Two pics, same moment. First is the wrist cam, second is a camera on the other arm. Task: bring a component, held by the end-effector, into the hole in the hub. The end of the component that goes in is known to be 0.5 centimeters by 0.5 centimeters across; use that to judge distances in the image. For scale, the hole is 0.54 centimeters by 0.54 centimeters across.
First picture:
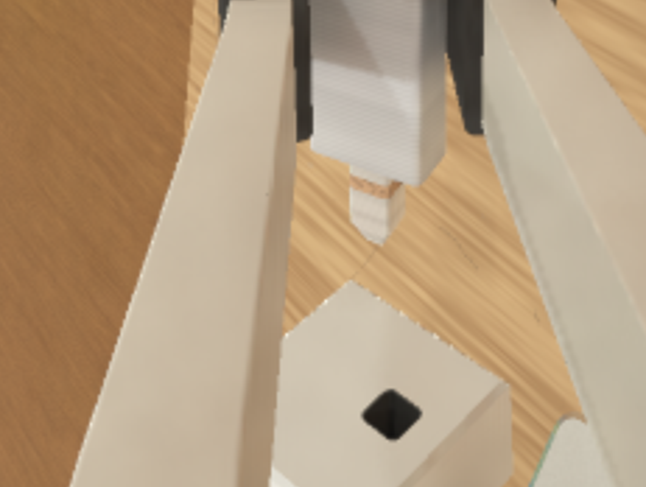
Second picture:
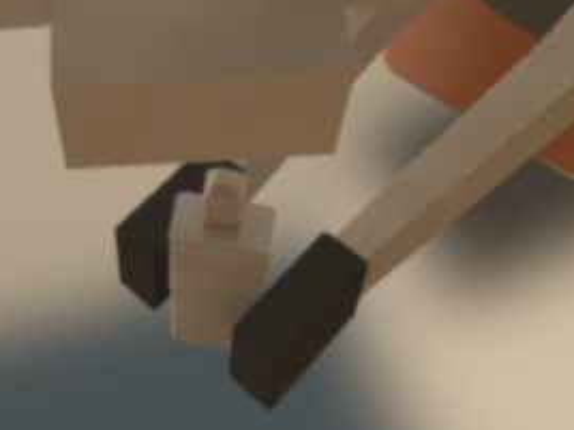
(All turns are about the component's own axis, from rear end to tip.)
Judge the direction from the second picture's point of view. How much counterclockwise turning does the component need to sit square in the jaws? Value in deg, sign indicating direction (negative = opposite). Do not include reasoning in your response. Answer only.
-32

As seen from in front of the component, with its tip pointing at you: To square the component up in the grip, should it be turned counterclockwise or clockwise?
clockwise
